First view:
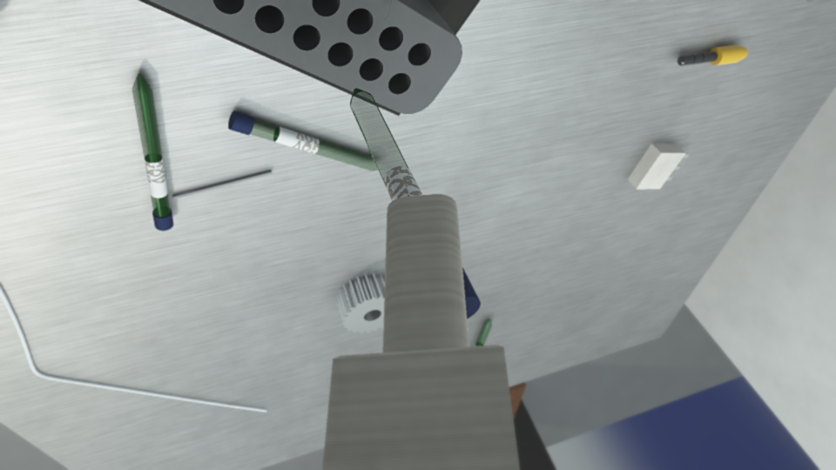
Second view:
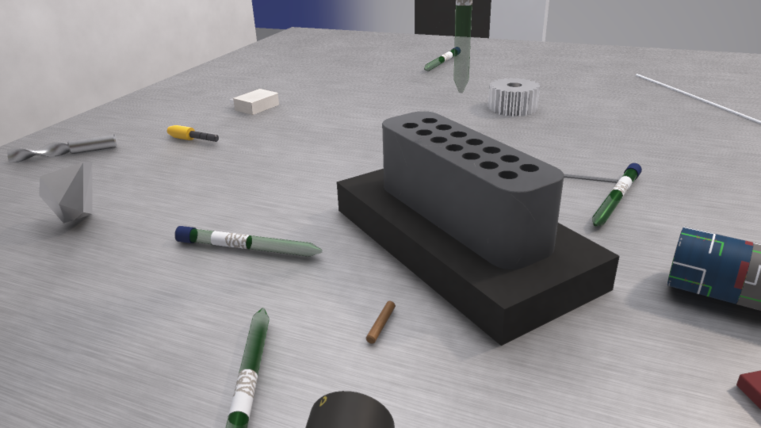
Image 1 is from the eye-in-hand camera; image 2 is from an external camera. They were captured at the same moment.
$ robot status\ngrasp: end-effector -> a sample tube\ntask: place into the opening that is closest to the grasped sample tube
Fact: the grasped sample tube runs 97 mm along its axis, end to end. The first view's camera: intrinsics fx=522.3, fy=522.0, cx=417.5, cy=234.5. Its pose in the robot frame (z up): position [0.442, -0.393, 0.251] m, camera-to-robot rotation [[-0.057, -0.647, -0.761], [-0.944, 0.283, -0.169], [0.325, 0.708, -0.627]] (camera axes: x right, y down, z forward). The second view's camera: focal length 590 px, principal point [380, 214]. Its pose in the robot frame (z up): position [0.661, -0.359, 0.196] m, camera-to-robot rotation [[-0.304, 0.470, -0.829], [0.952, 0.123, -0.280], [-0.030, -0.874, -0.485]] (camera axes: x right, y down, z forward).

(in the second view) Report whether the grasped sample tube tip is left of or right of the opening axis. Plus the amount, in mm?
right, 0.4 mm
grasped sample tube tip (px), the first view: [356, 90]
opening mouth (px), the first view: [340, 54]
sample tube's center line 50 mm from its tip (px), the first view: [399, 182]
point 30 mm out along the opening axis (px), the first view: [360, 97]
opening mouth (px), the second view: [458, 134]
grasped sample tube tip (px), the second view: [460, 92]
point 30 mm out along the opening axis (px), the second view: [460, 84]
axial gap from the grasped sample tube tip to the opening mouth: 25.2 mm
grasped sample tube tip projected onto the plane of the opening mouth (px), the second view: [459, 134]
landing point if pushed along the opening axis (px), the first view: [339, 55]
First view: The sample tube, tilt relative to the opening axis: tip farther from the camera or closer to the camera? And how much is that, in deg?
0 degrees
